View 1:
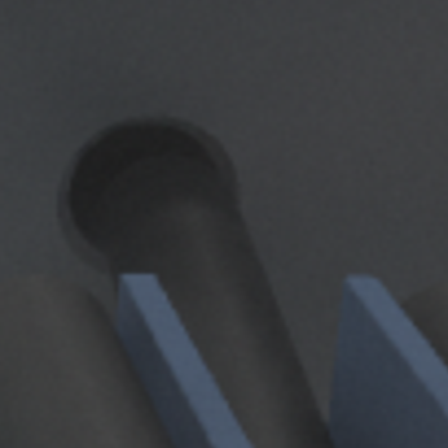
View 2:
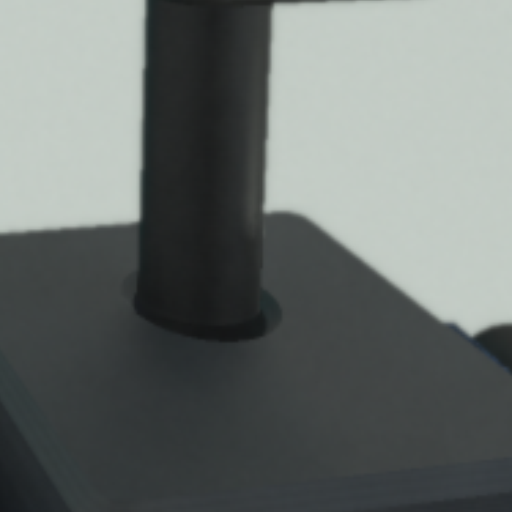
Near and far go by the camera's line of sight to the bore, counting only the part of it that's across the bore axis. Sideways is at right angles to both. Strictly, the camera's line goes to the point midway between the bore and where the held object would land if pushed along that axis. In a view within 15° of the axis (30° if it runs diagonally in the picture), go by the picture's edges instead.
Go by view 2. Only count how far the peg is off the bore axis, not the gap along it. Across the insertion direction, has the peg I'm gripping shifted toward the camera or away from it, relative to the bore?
It has shifted toward the camera.

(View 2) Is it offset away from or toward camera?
Toward

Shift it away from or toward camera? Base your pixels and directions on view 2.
Away

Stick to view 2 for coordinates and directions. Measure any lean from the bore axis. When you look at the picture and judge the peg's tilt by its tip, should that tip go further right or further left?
The tip should go further left.

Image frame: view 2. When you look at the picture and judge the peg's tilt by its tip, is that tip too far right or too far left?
The tip is too far right.

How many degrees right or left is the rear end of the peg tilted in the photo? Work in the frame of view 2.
4° left.

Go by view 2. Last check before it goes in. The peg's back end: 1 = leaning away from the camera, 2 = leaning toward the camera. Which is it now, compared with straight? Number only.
1

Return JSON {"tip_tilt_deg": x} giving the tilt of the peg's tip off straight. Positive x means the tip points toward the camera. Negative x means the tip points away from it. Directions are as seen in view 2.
{"tip_tilt_deg": 6}
